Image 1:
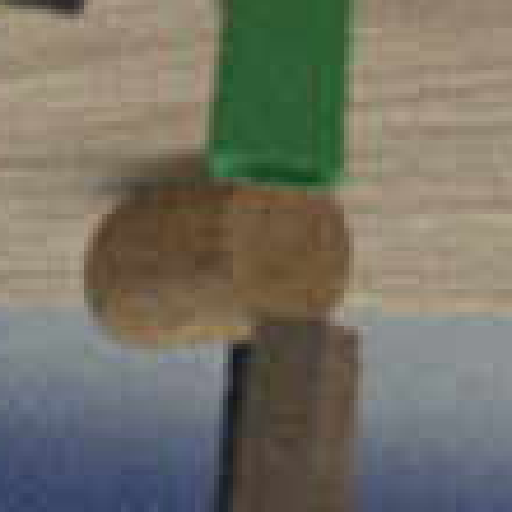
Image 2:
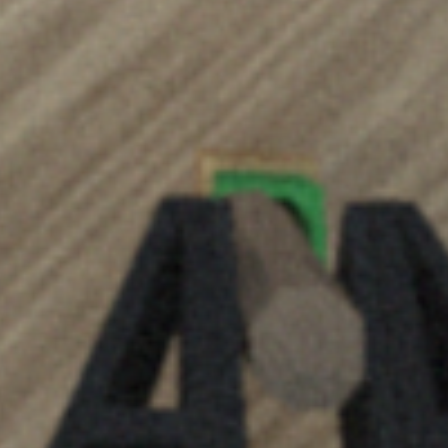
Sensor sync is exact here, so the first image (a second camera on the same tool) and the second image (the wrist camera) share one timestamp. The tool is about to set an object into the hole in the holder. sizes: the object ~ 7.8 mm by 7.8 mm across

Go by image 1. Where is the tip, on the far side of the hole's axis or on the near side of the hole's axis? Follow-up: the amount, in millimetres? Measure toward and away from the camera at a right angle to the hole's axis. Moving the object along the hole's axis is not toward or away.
Far side, 2 mm
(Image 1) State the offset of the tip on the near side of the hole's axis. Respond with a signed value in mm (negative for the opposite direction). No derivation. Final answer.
-2
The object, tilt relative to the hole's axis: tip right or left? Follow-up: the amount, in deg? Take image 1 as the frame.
Right, 3°
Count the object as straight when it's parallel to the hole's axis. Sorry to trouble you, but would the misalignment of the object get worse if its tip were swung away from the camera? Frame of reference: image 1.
Yes
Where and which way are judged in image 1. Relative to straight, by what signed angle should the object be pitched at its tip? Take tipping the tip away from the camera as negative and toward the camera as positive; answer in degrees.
+6°
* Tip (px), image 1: [308, 330]
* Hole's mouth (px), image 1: [274, 174]
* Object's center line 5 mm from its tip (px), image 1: [300, 412]
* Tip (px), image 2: [247, 234]
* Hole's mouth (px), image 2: [272, 239]
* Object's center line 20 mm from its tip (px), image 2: [281, 298]
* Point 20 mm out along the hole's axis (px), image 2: [297, 272]
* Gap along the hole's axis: 10 mm
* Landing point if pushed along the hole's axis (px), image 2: [239, 221]
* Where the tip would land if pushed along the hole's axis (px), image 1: [316, 183]
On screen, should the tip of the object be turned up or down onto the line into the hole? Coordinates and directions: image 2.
down
